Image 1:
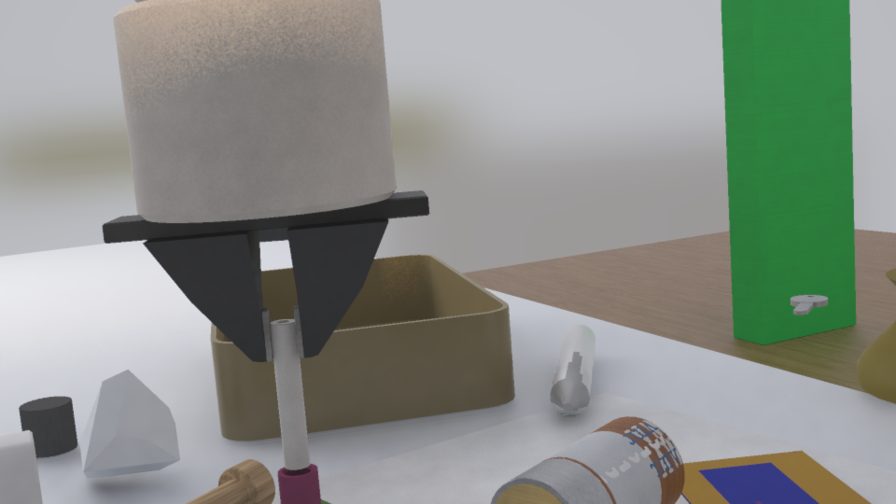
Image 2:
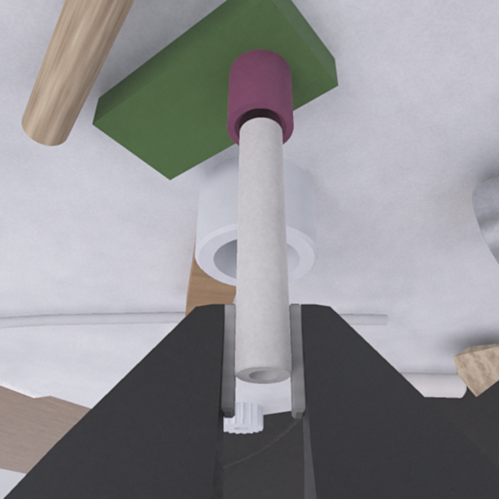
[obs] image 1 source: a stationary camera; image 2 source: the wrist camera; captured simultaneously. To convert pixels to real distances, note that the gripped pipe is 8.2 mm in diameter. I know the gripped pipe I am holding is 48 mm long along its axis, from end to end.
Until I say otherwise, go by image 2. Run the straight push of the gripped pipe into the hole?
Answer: Yes. It's lined up and straight, so guide it straight in.
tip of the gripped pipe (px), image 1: [297, 465]
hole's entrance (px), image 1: [297, 470]
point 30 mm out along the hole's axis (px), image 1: [288, 380]
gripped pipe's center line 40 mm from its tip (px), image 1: [285, 344]
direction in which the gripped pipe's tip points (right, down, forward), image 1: [0.07, 0.99, 0.15]
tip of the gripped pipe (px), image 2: [260, 133]
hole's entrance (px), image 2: [260, 128]
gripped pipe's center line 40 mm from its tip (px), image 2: [262, 326]
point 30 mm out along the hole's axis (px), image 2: [261, 260]
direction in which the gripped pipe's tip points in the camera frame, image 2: [0.01, -0.85, 0.53]
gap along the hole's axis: 1.6 mm
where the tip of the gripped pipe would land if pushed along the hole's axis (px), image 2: [260, 127]
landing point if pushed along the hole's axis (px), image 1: [297, 470]
